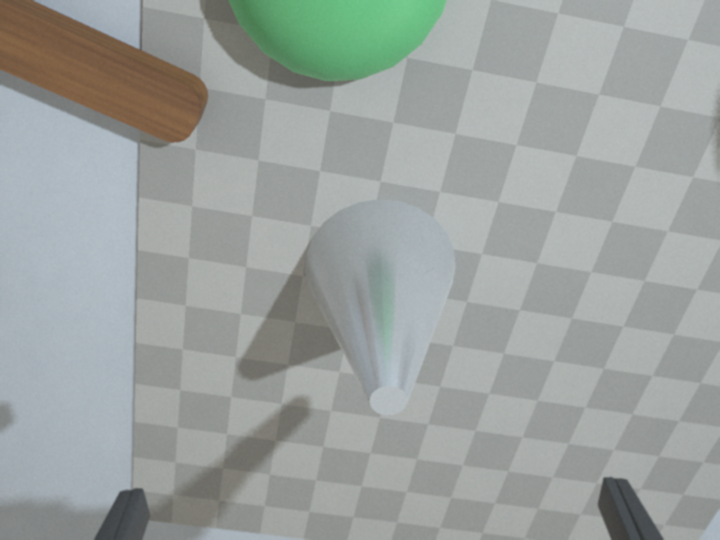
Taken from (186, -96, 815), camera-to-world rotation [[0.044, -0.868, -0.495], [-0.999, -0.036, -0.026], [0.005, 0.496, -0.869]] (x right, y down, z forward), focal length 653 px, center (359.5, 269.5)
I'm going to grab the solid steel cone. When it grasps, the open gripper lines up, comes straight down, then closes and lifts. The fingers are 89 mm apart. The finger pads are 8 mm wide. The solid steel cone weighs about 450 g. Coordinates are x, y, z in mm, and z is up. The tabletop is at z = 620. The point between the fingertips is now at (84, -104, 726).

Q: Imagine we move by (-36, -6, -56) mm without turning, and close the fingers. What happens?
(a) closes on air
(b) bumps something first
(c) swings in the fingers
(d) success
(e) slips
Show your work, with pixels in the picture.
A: Open fingertips: (235, 433) and (532, 426)
Their height above the table: 49 mm
Way in: clear.
Between the pads: nothing. They close 13 mm to the side of it.
Answer: a

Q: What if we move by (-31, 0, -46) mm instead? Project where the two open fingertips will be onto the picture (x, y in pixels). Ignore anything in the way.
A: (205, 448) and (521, 440)
